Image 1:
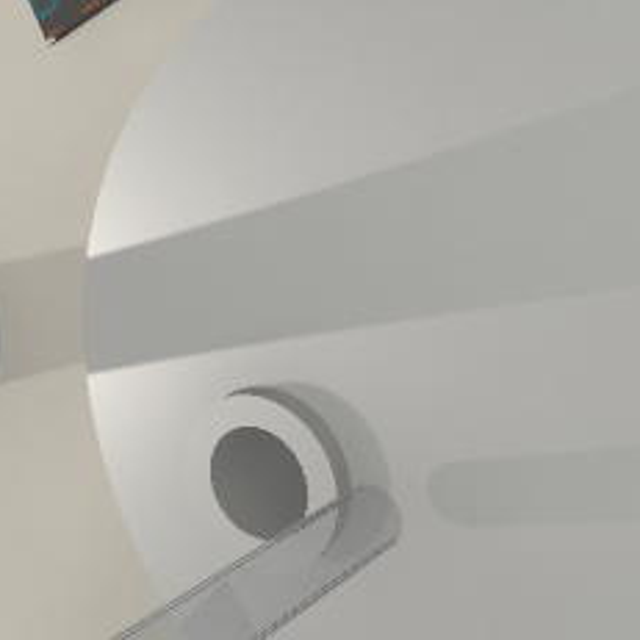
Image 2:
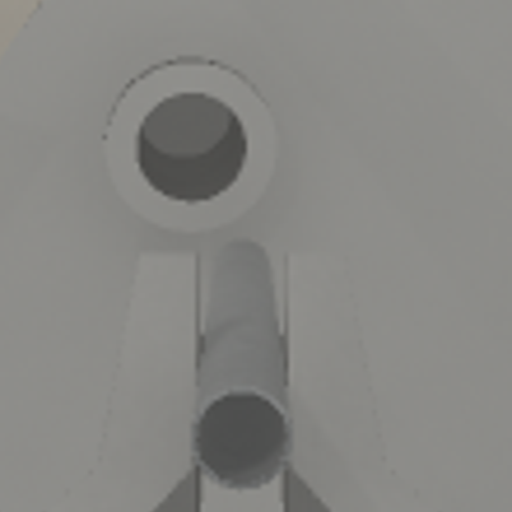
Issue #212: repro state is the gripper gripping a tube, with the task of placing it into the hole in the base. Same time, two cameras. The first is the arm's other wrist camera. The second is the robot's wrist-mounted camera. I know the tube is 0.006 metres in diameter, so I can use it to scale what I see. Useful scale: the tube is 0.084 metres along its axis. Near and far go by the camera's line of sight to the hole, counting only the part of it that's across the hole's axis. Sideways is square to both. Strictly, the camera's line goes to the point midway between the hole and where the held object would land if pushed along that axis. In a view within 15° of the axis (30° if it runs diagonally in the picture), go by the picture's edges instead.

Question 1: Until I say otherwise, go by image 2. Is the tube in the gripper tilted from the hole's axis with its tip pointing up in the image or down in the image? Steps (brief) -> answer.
Tip at (242, 268)
50 mm back along its center line: (242, 344)
If it were straight, that would be at (278, 409)
The difference has a component of 63.9 px up in the image
At about 12.84 px/mm, that's 63.9 / 12.84 = 5.0 mm
Its back end leans asin(5.0 / 50) = 6° that way, so its tip points down in the image
Answer: down
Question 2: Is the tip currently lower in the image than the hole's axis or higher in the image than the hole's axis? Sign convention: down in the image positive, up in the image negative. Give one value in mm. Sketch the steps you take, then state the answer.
Tip at (242, 268), hole at (191, 147)
Gap along the axis ≈ 1.9 mm
Pushed straight in, it lands at (240, 264)
Its miss has a component of 117.2 px down in the image
Scale that way ≈ 9.48 px/mm
Offset = 117.2 / 9.48 = 12.4 mm
Answer: 12.4
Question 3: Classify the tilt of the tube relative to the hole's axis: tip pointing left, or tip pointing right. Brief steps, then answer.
Tip at (242, 268)
50 mm back along its center line: (242, 344)
If it were straight, that would be at (278, 409)
The difference has a component of 36.5 px left
At about 13.08 px/mm, that's 36.5 / 13.08 = 2.8 mm
Its back end leans asin(2.8 / 50) = 3° that way, so its tip points right
Answer: right
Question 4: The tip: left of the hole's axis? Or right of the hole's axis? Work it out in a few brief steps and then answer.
Tip at (242, 268), hole at (191, 147)
Gap along the axis ≈ 1.9 mm
Pushed straight in, it lands at (240, 264)
Its miss has a component of 49.5 px right
Scale that way ≈ 9.59 px/mm
Offset = 49.5 / 9.59 = 5.2 mm
Answer: right
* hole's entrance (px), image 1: (257, 482)
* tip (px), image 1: (373, 516)
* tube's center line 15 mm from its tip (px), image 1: (288, 573)
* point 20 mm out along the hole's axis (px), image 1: (155, 553)
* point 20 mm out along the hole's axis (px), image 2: (197, 179)
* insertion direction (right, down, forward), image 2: [-0.06, -0.09, 0.99]
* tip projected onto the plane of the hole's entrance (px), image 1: (381, 509)
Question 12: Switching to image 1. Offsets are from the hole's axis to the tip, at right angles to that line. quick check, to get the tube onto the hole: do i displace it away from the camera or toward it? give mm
away from the camera, 10.1 mm
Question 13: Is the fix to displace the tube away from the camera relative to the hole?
Yes
